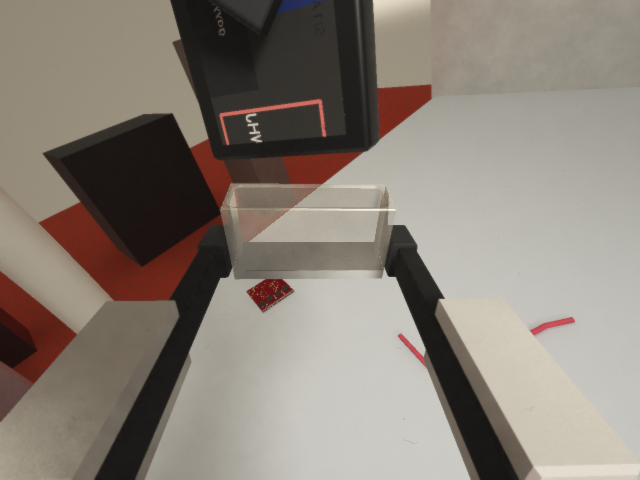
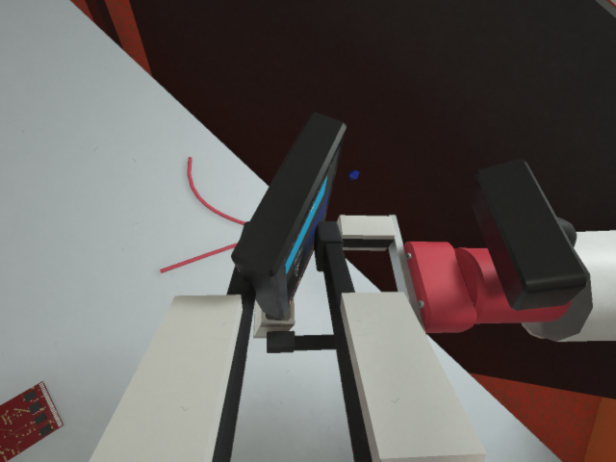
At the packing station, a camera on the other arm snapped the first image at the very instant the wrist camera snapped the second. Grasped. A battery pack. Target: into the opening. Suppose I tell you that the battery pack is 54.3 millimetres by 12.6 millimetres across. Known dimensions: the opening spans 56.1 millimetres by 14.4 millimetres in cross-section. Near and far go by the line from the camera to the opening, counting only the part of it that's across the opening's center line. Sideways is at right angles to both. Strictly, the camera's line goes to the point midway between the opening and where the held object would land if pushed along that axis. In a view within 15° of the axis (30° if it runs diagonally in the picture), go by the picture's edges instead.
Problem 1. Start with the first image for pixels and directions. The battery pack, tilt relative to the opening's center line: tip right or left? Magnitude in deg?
8° right
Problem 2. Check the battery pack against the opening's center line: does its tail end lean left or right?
left
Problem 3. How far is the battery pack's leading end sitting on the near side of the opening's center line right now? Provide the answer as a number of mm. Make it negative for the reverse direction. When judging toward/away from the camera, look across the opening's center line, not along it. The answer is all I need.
+5
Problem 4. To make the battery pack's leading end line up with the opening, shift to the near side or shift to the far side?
far side
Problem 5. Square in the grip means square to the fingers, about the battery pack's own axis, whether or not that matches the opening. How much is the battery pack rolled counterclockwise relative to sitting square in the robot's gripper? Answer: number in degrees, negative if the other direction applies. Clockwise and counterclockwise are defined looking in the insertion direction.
-24
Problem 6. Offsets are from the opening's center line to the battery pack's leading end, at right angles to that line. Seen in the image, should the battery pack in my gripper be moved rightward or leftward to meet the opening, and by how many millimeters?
Rightward, 6 mm
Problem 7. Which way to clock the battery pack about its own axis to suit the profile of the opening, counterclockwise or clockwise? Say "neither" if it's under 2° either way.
counterclockwise
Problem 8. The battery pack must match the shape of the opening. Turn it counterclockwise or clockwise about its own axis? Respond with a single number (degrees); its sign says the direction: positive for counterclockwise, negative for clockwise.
+24
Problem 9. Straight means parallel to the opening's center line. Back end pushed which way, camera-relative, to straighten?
Toward the camera.
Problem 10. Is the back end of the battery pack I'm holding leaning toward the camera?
No.
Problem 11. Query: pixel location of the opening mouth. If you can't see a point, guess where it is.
(309, 195)
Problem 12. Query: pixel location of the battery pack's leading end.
(291, 153)
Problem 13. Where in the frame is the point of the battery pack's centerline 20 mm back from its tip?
(279, 82)
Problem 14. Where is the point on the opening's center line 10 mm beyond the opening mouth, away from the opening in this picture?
(309, 170)
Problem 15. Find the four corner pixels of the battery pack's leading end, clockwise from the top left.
(217, 160), (235, 154), (376, 144), (367, 151)
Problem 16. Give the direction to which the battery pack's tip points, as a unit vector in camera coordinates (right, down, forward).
[0.13, 0.90, 0.42]
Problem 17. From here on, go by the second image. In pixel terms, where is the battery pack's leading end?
(293, 268)
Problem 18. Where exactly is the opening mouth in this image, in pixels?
(278, 272)
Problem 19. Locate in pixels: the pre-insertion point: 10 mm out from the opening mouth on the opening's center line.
(281, 265)
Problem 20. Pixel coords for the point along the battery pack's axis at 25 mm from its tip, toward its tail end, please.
(294, 252)
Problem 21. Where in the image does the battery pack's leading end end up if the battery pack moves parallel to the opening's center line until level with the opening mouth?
(286, 281)
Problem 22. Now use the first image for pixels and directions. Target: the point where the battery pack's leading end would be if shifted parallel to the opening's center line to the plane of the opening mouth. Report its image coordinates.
(293, 202)
